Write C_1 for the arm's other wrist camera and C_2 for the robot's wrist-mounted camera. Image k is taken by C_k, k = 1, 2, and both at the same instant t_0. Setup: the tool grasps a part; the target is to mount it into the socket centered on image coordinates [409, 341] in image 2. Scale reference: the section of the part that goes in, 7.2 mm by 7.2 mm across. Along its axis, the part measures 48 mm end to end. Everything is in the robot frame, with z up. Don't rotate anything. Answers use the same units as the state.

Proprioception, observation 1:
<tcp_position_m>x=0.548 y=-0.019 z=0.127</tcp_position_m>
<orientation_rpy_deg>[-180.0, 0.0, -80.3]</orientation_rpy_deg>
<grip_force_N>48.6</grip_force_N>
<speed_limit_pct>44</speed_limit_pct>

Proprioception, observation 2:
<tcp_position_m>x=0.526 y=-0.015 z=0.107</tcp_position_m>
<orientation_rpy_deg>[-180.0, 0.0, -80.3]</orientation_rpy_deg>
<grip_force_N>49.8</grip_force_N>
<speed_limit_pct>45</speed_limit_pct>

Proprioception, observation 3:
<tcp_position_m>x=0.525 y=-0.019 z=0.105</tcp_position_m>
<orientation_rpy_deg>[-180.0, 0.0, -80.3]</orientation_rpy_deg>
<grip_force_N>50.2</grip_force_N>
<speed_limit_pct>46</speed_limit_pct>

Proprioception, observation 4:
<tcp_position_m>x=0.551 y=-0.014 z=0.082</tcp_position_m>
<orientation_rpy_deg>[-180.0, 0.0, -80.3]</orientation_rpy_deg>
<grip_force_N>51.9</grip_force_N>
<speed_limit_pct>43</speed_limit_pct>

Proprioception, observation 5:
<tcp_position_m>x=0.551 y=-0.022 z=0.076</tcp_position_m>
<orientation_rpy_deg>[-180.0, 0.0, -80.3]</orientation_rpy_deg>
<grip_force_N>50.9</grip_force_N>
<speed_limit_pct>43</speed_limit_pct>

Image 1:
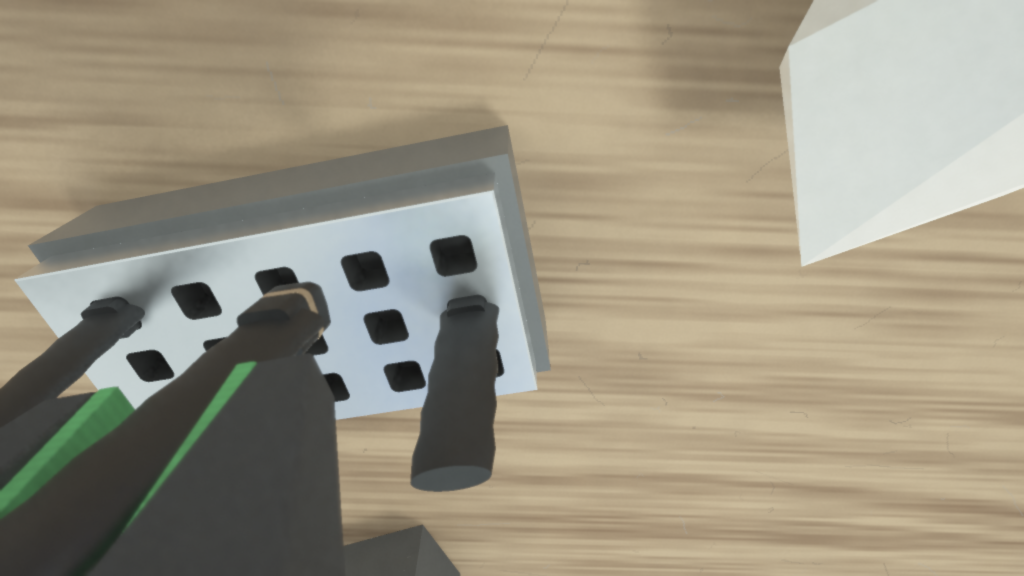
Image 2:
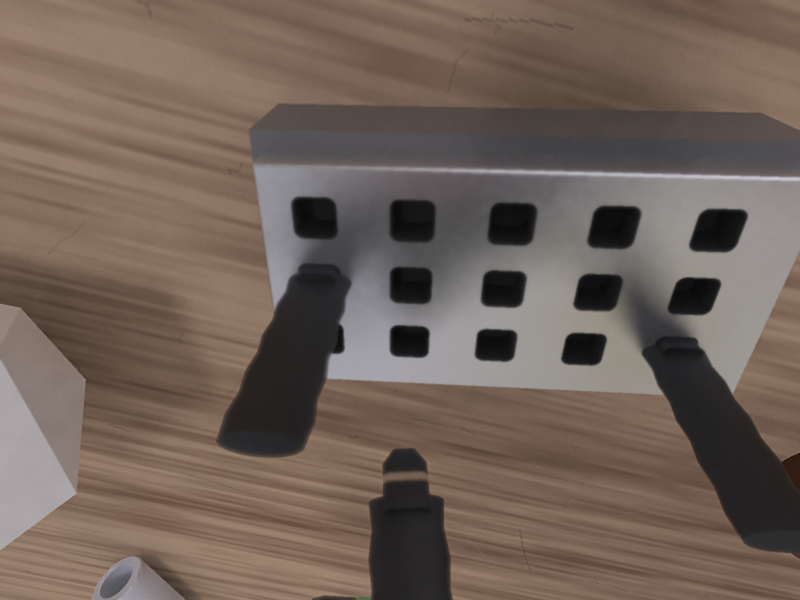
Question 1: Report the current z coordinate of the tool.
0.076 m
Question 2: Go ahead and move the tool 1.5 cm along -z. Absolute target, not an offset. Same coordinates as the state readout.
x=0.551 y=-0.022 z=0.061
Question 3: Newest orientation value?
[-180.0, 0.0, -80.3]
